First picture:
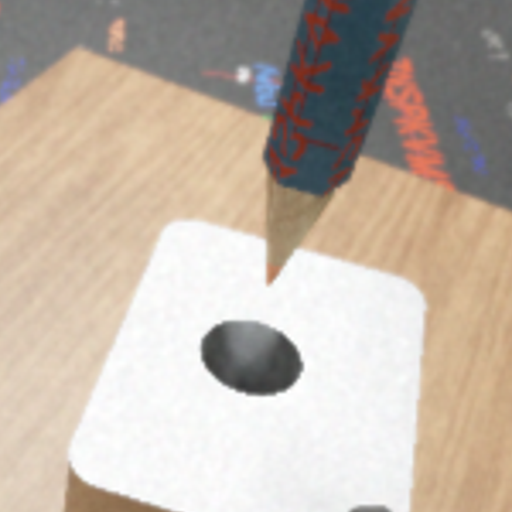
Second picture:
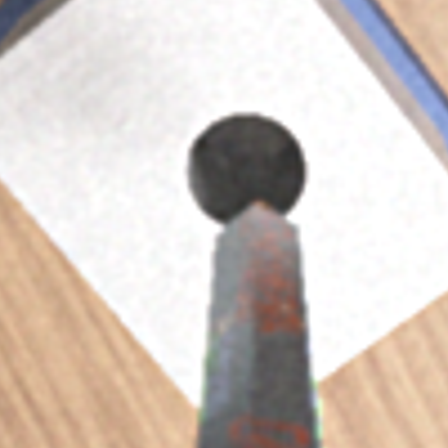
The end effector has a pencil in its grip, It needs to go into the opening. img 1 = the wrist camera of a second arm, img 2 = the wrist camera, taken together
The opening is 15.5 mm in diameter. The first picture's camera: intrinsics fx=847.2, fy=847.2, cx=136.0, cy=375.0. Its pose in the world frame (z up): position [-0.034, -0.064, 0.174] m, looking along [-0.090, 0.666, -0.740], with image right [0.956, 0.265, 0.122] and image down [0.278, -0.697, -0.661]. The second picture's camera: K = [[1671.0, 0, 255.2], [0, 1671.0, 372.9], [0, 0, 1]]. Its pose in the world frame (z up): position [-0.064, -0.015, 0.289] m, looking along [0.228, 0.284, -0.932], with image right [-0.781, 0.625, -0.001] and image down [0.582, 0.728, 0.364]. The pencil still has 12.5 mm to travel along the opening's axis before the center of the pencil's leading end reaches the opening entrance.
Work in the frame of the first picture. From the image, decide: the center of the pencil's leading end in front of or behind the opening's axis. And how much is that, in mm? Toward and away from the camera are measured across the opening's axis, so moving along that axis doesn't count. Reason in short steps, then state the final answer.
The first picture: leading end at (268, 284), opening at (251, 356)
The second picture: leading end at (260, 206), opening at (246, 172)
Let g be the gap along the axis, d the offset away from the first picture's camera, and s the offset to the right in the first picture
s ≈ -0.8 mm
In the first picture it looks 10.0 mm out along the axis: 0.71 g + 0.7 d = 10.0
In the second picture it looks 1.6 mm across the axis (right is positive): 0.61 d - 0.79 s = 1.6
Solving: g = 12.5 mm, d = 1.6 mm
=> behind, 1.6 mm
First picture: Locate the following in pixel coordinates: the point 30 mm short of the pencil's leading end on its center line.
(333, 82)
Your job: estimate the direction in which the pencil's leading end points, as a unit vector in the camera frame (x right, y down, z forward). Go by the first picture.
[-0.13, 0.66, 0.74]
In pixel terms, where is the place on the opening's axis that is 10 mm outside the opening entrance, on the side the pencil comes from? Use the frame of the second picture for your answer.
(246, 194)
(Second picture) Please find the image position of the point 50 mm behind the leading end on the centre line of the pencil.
(261, 359)
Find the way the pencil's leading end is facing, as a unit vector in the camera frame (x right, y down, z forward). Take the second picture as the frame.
[0.00, -0.37, 0.93]
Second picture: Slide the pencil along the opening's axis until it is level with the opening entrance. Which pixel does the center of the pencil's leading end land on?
(260, 179)
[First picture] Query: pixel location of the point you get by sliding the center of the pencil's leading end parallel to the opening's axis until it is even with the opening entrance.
(248, 347)
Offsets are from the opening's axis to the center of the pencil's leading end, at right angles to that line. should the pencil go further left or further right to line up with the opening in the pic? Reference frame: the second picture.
further left
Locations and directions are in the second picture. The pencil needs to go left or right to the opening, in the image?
Left
